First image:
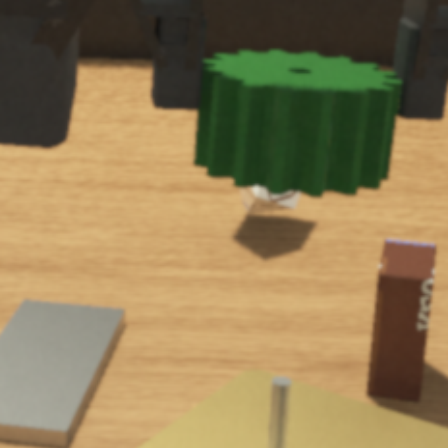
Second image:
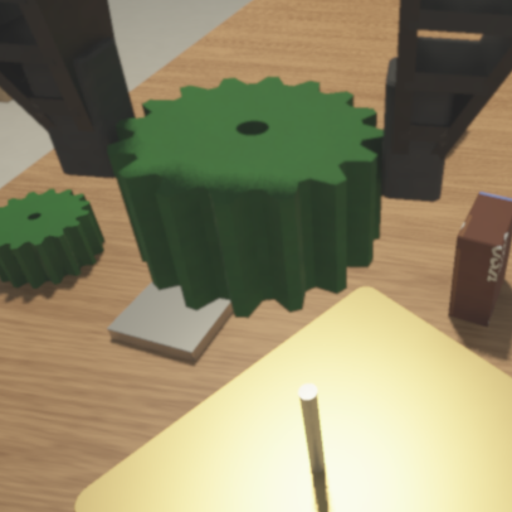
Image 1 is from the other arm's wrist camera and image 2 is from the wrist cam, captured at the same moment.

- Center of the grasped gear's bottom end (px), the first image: (289, 166)
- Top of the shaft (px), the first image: (281, 380)
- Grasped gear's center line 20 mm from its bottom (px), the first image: (298, 83)
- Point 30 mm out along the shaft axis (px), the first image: (289, 271)
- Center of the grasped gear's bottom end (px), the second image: (265, 232)
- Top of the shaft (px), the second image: (307, 391)
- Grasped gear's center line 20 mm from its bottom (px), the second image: (254, 142)
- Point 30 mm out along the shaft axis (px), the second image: (297, 314)
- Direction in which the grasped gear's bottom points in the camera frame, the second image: [-0.05, 0.79, 0.61]
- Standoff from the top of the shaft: 58.6 mm
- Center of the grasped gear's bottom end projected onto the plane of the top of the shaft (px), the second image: (294, 406)
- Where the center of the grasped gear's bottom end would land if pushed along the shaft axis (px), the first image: (274, 390)
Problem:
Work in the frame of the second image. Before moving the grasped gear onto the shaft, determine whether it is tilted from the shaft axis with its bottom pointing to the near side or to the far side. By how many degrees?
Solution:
Far side, 1 degree
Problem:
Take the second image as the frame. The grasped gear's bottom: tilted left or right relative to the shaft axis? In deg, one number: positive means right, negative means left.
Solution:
-2
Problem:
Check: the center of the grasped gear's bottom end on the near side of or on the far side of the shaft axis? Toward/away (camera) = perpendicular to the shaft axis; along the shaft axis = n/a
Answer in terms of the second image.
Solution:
Near side
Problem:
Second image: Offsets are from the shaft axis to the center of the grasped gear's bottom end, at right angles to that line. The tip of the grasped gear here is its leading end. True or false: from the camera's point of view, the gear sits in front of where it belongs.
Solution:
True
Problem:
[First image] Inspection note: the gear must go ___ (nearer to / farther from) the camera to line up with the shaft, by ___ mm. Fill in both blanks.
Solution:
Farther from, 5.4 mm
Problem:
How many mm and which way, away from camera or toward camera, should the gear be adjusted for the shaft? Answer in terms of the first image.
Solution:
5.4 mm away from the camera.
